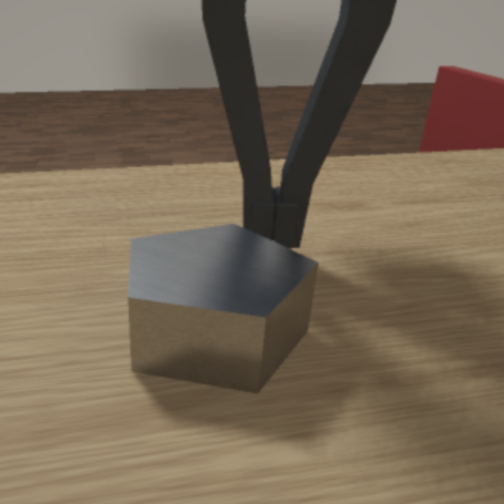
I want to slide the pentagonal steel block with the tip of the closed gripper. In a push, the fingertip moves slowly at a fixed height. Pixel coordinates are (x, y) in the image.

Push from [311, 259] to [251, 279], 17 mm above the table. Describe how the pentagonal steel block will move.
It slides along with almost no turn.
